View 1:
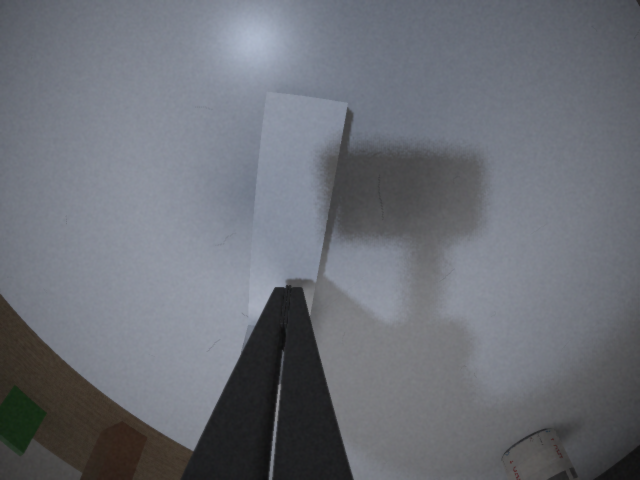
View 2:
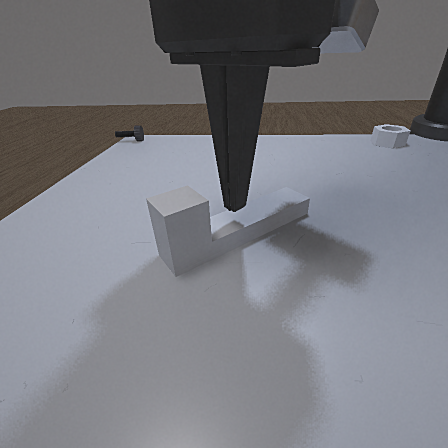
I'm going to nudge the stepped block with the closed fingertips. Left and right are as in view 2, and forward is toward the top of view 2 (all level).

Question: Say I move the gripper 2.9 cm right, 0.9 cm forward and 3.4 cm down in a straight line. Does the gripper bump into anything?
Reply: Yes
